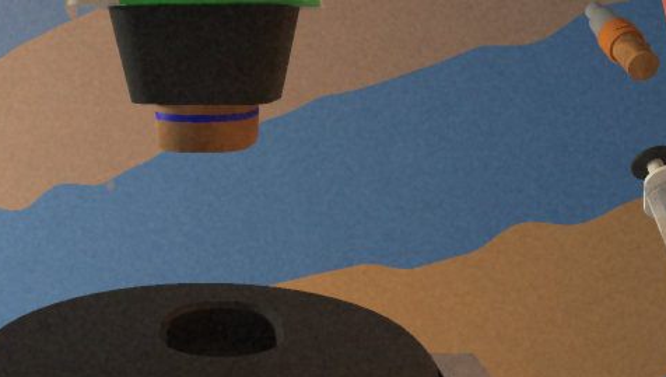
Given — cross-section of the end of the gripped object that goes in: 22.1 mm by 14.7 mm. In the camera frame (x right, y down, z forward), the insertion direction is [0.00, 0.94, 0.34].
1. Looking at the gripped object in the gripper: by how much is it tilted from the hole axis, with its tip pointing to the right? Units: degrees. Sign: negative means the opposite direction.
0
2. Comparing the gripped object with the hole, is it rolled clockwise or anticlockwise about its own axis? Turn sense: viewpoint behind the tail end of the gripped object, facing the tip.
clockwise
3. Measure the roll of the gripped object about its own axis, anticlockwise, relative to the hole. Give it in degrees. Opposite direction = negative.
-12
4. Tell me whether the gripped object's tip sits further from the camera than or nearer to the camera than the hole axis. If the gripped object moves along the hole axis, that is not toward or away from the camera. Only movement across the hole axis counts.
further
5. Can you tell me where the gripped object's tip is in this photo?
(209, 144)
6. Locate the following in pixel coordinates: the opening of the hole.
(221, 326)
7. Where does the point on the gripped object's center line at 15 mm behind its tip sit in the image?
(208, 45)
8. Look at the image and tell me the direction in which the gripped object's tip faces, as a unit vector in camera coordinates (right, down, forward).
[0.01, 0.94, 0.35]
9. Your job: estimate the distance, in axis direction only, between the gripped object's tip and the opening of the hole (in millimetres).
27
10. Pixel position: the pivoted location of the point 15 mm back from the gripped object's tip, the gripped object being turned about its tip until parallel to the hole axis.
(208, 45)
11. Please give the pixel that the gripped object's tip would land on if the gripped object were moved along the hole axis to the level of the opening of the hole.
(210, 304)
